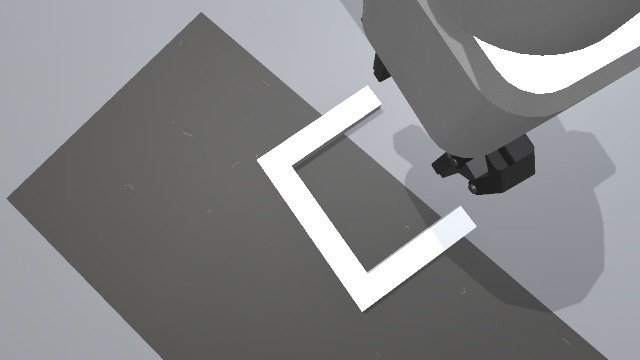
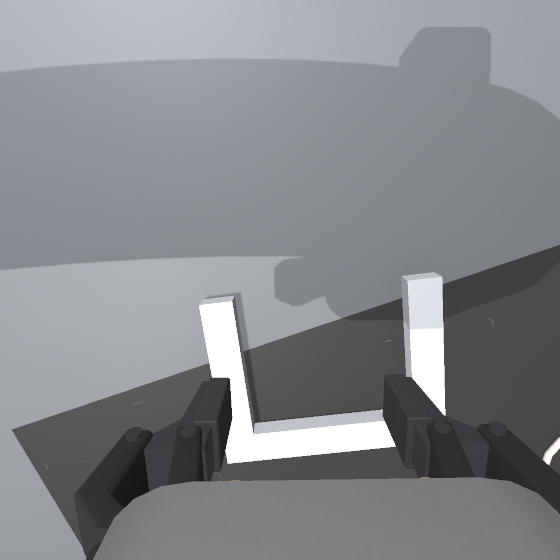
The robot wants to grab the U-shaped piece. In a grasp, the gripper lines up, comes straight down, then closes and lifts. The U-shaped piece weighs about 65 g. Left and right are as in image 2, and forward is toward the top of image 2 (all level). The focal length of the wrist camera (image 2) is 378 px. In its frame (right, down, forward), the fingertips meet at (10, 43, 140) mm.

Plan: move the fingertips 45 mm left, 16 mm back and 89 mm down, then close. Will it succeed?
Yes.

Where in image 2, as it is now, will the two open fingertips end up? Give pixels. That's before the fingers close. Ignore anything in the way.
(178, 343) and (269, 341)
